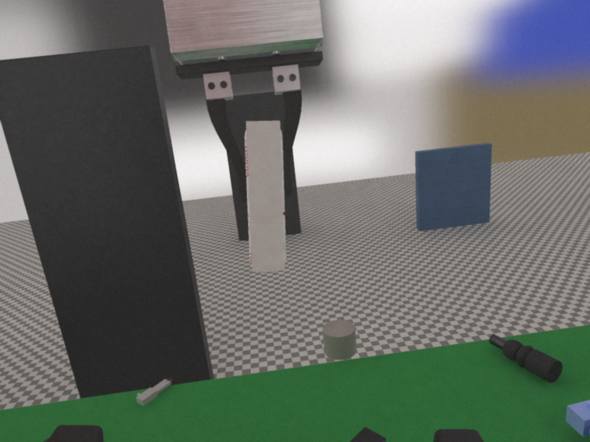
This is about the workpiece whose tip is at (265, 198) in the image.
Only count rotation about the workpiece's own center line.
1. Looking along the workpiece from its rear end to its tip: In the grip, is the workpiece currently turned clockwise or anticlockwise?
anticlockwise
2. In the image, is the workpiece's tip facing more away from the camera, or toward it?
toward
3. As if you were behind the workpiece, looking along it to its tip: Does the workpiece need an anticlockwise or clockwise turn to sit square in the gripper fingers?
clockwise
